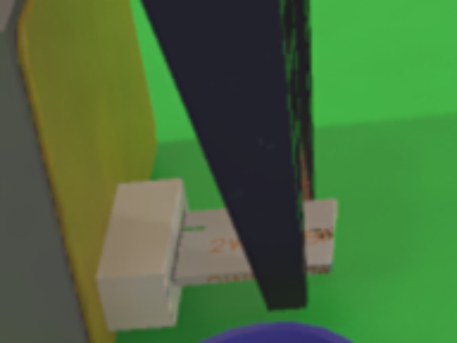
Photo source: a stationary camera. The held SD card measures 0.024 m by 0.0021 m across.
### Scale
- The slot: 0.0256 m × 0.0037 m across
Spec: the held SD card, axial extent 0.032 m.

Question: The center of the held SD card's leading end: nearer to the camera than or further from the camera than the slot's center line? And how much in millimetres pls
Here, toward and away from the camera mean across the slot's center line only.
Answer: Can't tell exactly from this view: somewhere between 5.0 mm nearer and 6.0 mm further. A closer look or another angle would help.
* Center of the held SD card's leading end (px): (180, 248)
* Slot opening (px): (179, 250)
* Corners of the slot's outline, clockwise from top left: (184, 208), (187, 223), (173, 293), (170, 278)
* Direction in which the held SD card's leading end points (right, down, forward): [-0.99, 0.07, 0.14]
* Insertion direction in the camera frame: [-0.99, 0.06, 0.14]

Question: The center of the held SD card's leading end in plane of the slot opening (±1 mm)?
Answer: Yes
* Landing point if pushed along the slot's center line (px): (179, 248)
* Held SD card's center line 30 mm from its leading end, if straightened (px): (324, 236)
